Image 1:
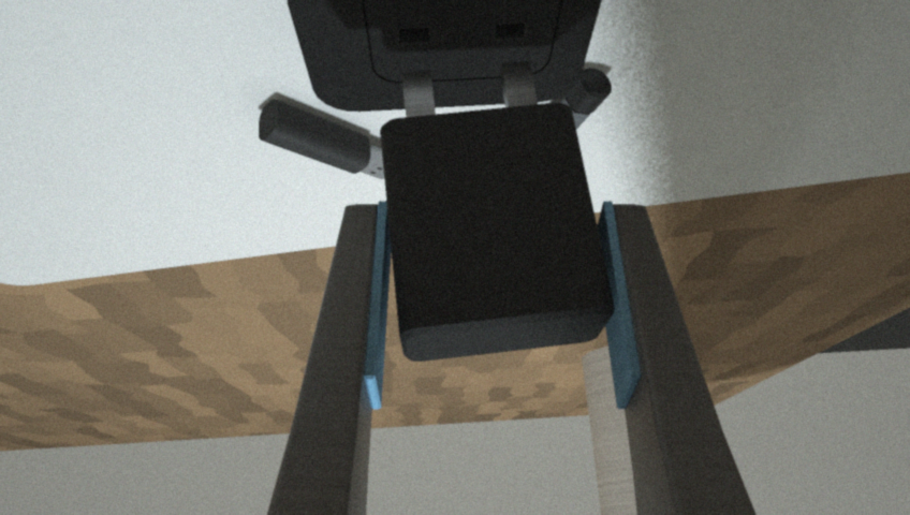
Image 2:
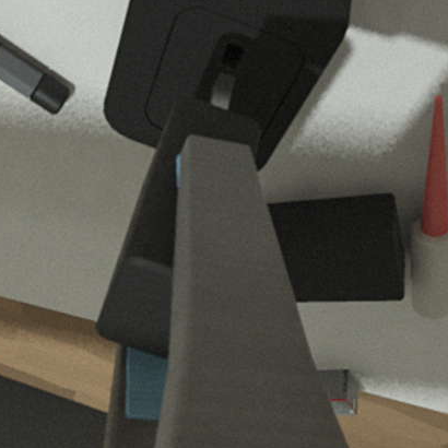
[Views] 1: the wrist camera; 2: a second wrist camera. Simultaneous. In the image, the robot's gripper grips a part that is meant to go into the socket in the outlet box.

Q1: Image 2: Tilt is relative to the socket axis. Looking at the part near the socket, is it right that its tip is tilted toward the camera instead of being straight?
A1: Yes

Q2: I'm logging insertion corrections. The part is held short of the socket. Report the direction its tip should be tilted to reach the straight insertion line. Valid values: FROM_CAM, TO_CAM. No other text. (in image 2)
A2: FROM_CAM

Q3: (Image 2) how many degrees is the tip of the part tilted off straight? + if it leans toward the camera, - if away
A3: +3°
